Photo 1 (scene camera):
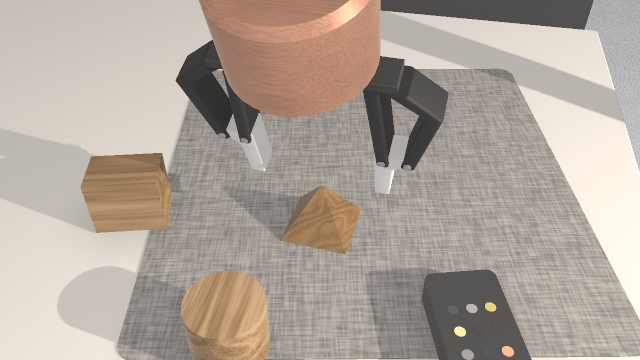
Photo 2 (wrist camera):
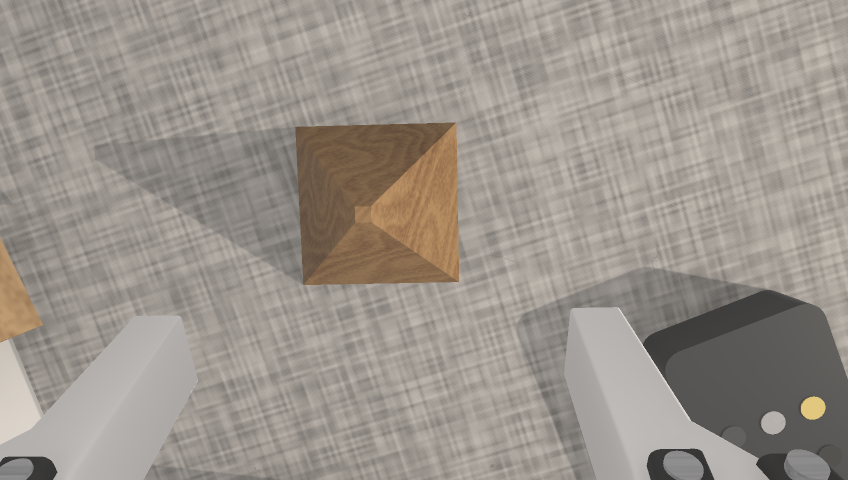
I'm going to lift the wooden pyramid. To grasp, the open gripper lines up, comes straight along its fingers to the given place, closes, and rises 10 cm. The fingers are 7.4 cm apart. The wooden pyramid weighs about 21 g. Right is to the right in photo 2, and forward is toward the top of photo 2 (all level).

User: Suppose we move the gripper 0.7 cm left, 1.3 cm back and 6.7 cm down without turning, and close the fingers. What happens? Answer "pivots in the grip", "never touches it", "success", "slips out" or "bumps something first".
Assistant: never touches it

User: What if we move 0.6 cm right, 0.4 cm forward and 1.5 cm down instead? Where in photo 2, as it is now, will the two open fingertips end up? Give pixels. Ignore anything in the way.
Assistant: [243, 313] and [579, 306]

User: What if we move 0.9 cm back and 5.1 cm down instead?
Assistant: [267, 324] and [526, 319]

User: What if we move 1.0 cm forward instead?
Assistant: [187, 299] and [568, 292]

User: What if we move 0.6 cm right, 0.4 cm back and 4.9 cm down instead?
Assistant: [286, 310] and [548, 305]

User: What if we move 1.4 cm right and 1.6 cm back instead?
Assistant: [262, 427] and [635, 422]

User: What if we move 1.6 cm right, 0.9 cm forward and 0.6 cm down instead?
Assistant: [279, 297] and [644, 290]
